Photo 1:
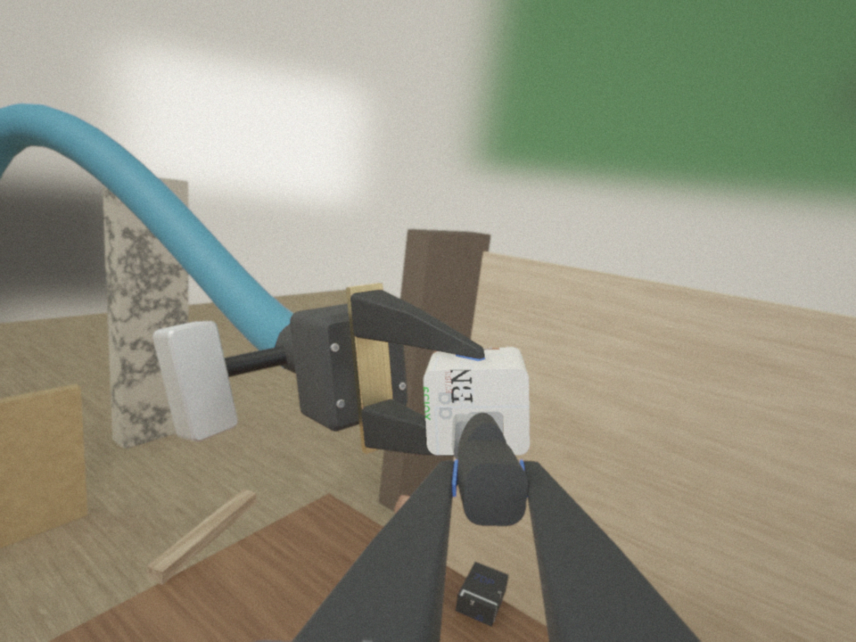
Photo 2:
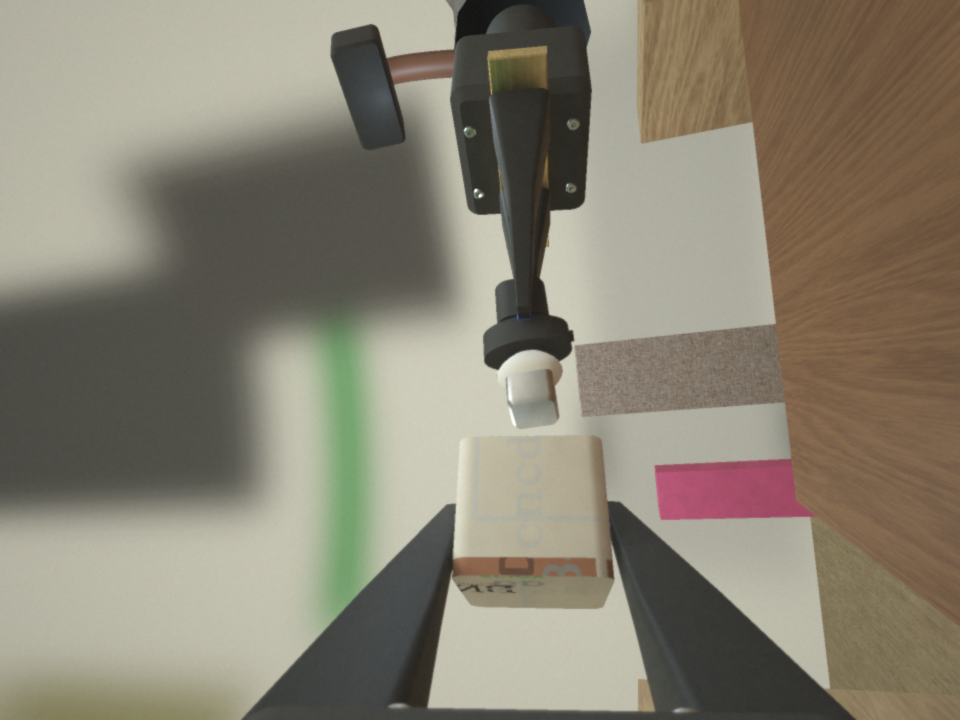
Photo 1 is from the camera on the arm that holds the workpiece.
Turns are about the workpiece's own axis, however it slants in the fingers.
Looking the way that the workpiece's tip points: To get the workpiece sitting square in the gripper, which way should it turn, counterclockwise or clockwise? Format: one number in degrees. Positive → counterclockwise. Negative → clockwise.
5

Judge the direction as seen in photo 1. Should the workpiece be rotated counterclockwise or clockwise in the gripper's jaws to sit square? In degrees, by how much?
counterclockwise, 5°

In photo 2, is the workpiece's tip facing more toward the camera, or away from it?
toward

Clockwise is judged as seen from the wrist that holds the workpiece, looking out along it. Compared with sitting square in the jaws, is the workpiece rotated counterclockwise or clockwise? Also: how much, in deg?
clockwise, 5°
